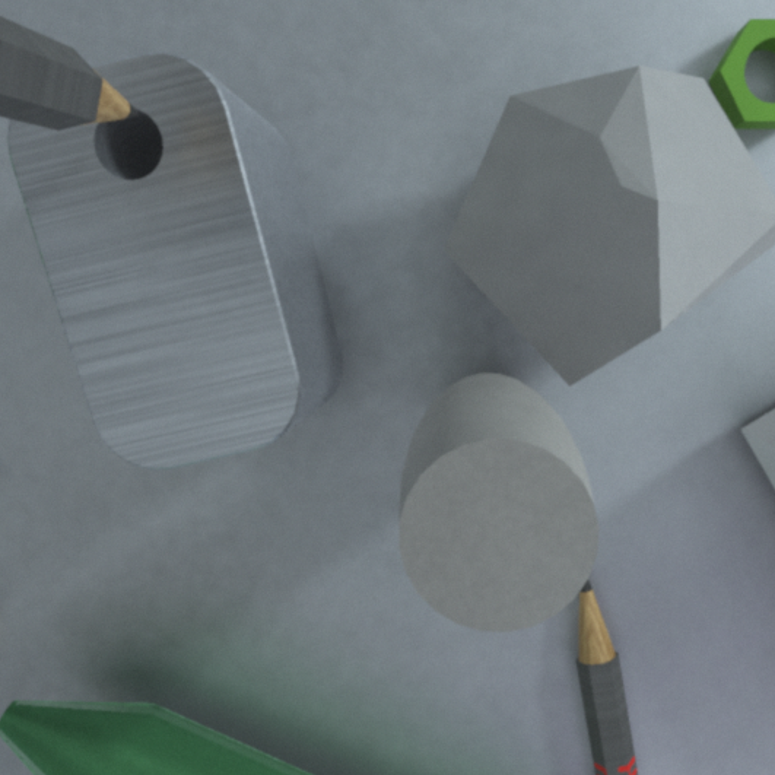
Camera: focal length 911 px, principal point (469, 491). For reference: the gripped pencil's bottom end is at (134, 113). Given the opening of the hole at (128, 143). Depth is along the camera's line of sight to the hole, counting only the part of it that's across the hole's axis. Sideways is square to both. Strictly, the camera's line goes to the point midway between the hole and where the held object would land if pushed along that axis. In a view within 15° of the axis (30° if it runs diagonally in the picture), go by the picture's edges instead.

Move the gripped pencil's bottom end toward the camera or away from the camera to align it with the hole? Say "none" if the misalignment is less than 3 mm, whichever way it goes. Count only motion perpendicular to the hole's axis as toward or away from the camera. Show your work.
Leading end at (134, 113), hole at (128, 143)
Gap along the axis ≈ 6.6 mm
Pushed straight in, it lands at (152, 122)
Its miss has a component of 15.2 px toward the camera
Scale that way ≈ 7.71 px/mm
Offset = 15.2 / 7.71 = 2.0 mm
=> none

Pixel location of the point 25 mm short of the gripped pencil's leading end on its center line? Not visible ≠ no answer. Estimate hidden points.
(36, 79)

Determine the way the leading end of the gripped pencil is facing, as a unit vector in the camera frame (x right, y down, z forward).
[0.04, -0.27, 0.96]

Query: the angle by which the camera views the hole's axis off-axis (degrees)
21°

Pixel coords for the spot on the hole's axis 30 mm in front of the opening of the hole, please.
(20, 97)

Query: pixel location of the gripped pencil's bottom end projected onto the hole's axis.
(109, 135)
